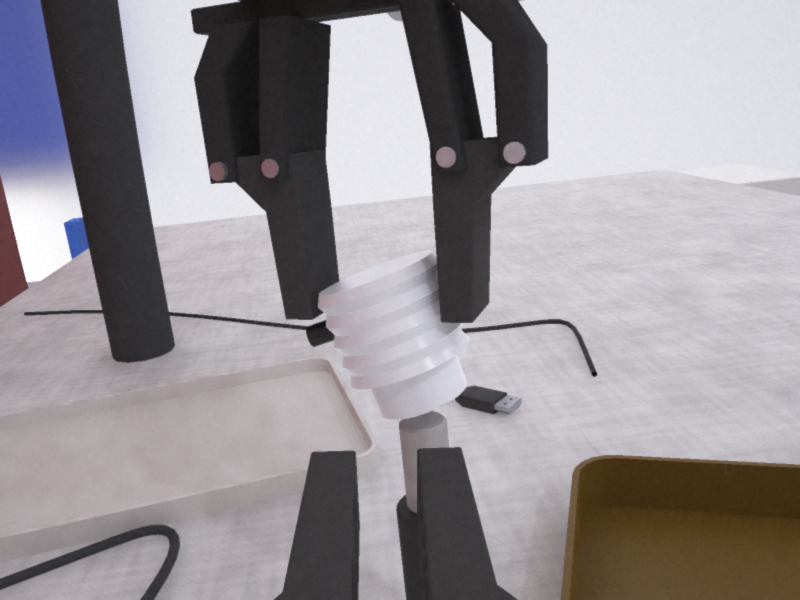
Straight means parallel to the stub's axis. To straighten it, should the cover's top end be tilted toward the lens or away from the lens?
Toward the lens, 7 degrees.
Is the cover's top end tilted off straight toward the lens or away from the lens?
Away from the lens, 7 degrees.
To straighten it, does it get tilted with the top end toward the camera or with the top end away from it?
Top toward
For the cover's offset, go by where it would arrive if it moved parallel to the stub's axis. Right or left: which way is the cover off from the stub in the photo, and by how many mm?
Right, 0.9 mm
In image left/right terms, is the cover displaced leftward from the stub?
No
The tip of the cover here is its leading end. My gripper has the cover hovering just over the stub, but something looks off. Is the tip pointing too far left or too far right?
Too far right.
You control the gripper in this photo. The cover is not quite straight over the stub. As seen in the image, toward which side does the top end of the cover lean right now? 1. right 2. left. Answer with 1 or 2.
2
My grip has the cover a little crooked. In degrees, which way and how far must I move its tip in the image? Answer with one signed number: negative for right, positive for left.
15°
